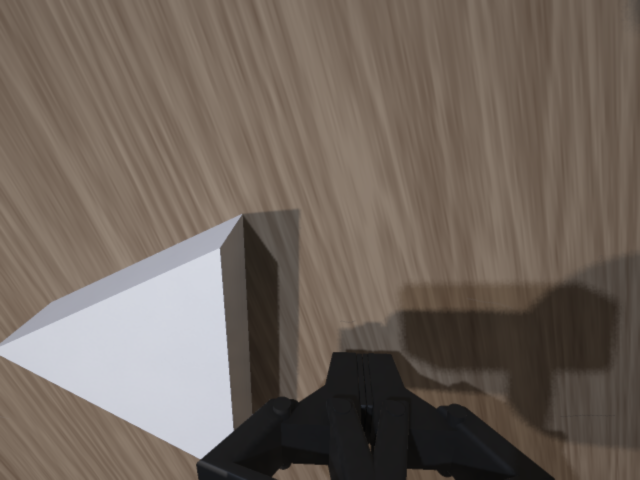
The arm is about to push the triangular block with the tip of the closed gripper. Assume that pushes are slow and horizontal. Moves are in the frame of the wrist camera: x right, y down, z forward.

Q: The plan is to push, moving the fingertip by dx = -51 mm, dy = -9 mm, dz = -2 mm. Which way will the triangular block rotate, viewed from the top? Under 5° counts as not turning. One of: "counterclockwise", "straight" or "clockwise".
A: straight
